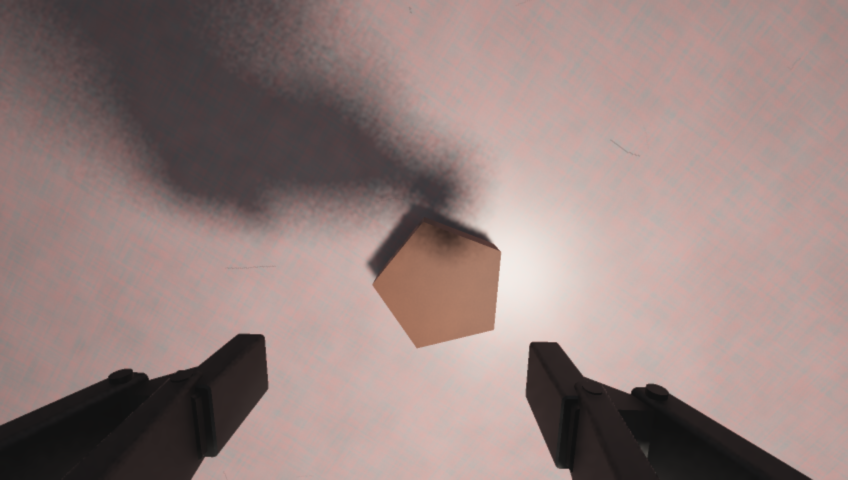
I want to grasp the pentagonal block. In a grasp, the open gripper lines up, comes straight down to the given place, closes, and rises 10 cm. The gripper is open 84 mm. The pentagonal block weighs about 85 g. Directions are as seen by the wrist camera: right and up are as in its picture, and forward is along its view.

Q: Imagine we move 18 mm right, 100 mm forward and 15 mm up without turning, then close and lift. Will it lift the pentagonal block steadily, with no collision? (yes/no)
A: yes

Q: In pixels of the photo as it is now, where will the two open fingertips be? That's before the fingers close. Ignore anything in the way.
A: [371, 280] and [506, 283]

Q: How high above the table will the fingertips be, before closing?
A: 12 mm
